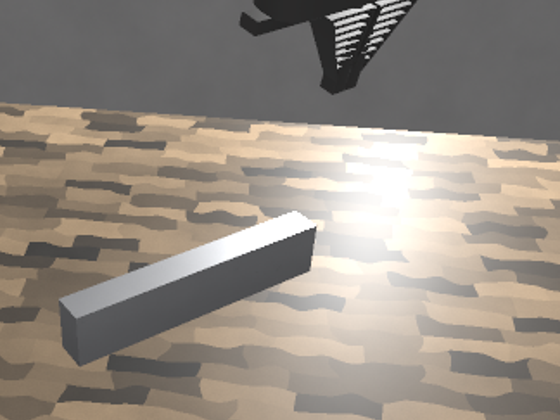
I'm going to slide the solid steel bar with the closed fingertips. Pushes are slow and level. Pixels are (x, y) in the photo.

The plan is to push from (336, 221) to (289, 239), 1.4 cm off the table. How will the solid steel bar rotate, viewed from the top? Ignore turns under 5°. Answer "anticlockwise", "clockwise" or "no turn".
no turn
